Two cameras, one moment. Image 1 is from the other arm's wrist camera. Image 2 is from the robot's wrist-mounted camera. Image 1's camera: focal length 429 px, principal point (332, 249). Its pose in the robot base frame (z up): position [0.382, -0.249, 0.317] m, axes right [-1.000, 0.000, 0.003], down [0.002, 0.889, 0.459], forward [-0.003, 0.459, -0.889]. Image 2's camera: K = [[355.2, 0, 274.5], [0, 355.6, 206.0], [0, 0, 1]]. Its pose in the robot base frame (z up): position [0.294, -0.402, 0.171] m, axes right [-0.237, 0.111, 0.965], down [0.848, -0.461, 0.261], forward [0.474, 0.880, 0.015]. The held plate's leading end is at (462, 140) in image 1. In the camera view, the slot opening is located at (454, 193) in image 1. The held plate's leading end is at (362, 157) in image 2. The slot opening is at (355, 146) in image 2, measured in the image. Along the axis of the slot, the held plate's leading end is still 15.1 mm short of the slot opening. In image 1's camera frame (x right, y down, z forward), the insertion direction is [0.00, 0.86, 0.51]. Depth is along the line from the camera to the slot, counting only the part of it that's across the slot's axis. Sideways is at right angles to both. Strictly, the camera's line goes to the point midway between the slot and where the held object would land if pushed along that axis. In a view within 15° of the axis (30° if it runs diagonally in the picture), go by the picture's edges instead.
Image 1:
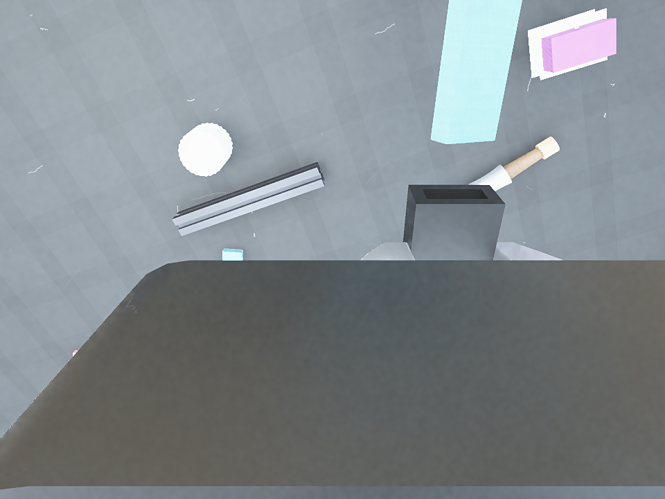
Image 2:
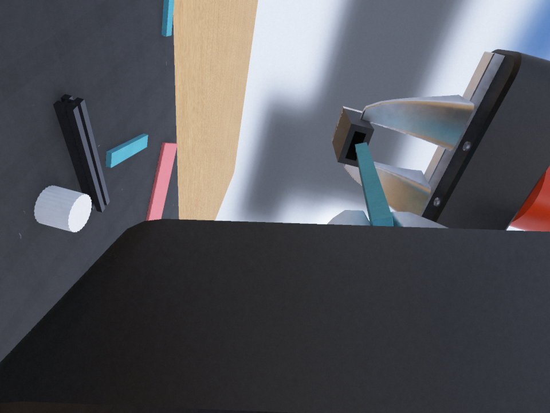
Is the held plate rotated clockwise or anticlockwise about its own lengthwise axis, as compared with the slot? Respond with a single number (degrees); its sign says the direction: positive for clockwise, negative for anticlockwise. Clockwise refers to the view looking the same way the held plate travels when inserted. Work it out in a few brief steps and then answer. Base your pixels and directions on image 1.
Across its tip, its midline runs from (454, 138) to (471, 142)
Matched to the slot, that would run from (459, 138) to (466, 142)
So it's rolled about 28° anticlockwise
Answer: -28
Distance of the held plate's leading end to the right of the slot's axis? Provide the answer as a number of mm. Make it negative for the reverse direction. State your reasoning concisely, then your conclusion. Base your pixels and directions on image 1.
Tip at (462, 140), slot at (454, 193)
Gap along the axis ≈ 15.1 mm
Pushed straight in, it lands at (454, 196)
Its miss has a component of 0.1 px to the left
Scale that way ≈ 3.88 px/mm
Offset = 0.1 / 3.88 = 0.0 mm
Answer: 0.0
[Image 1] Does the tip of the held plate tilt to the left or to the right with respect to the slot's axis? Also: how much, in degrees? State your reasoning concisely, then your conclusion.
Tip at (462, 140)
20 mm back along its center line: (477, 51)
If it were straight, that would be at (476, 51)
The difference has a component of 0.7 px to the right
At about 4.63 px/mm, that's 0.7 / 4.63 = 0.2 mm
Its back end leans asin(0.2 / 20) = 1° that way, so its tip points to the left
Answer: 1 deg left
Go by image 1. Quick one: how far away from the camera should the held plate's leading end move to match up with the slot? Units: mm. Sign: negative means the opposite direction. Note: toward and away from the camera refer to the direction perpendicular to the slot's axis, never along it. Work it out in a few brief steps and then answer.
Image 1: tip at (462, 140), slot at (454, 193)
Image 2: tip at (362, 157), slot at (355, 146)
Let g be the gap along the axis, d the offset away from image 1's camera, and s the offset to the right in image 1
s ≈ 0.0 mm
In image 1 it looks 13.2 mm out along the axis: 0.92 g + 0.38 d = 13.2
In image 2 it looks 7.0 mm out along the axis: 0.36 g - 0.8 d - 0.48 s = 7.0
Solving: g = 15.1 mm, d = -1.9 mm
Answer: 1.9
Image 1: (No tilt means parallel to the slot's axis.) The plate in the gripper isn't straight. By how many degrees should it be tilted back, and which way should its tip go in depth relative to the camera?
6°, tip away from the camera
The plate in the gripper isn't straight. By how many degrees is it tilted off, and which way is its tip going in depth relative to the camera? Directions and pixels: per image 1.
6°, tip toward the camera
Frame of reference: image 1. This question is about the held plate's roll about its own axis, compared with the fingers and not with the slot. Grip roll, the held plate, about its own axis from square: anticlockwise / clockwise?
Anticlockwise
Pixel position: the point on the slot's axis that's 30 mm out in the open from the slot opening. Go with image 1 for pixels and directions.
(473, 74)
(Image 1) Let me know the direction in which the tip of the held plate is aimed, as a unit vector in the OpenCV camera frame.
[-0.04, 0.91, 0.42]
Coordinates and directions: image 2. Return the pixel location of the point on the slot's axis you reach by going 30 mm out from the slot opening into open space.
(364, 166)
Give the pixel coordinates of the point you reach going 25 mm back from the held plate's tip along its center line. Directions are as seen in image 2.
(367, 173)
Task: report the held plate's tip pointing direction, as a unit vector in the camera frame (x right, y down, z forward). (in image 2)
[0.14, -0.41, 0.90]
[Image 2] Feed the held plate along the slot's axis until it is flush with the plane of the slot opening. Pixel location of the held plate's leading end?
(358, 148)
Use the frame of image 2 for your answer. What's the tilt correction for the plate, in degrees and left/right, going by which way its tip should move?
3° left
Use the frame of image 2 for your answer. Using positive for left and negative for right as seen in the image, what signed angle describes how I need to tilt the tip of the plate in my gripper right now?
3°
